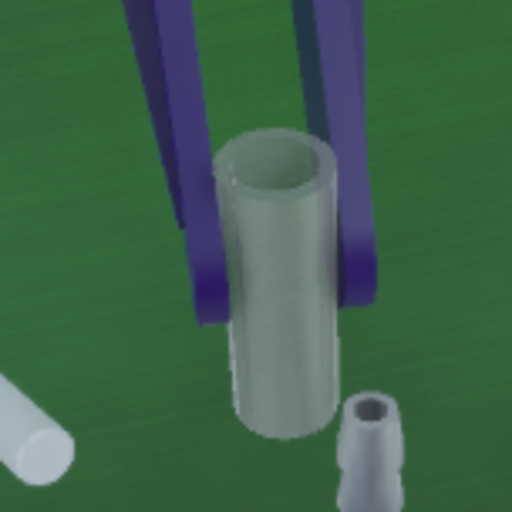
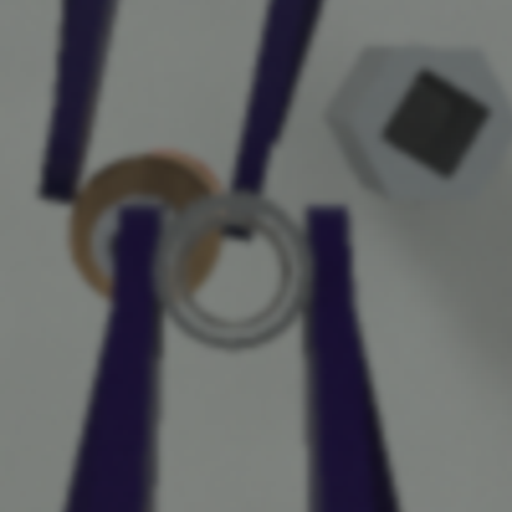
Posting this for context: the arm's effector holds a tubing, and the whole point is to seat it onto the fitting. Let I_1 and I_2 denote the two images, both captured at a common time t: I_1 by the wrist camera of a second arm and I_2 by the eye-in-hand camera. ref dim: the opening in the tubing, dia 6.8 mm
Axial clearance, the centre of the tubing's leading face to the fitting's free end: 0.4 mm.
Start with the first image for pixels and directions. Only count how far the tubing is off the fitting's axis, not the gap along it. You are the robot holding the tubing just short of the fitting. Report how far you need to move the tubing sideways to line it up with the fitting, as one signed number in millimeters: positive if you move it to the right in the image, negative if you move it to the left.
+8 mm
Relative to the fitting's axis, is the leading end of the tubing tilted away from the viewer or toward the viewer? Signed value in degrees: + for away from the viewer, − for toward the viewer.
4
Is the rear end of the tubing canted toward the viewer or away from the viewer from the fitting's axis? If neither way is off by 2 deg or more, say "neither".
toward
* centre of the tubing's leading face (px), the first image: (286, 403)
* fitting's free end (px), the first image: (370, 410)
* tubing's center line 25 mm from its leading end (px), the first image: (275, 174)
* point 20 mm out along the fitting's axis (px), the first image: (370, 223)
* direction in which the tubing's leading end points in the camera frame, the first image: [-0.01, 0.67, 0.74]
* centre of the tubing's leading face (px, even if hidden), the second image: (233, 273)
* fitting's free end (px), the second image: (130, 246)
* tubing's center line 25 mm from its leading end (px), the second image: (233, 270)
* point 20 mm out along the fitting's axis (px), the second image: (114, 262)
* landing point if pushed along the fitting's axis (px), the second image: (233, 273)
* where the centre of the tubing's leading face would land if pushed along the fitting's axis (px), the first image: (286, 407)
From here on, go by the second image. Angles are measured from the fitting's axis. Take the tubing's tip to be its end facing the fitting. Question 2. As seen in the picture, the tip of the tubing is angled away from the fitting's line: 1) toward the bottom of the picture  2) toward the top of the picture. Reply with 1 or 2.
1
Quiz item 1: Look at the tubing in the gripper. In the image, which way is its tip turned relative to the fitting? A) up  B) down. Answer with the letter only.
B
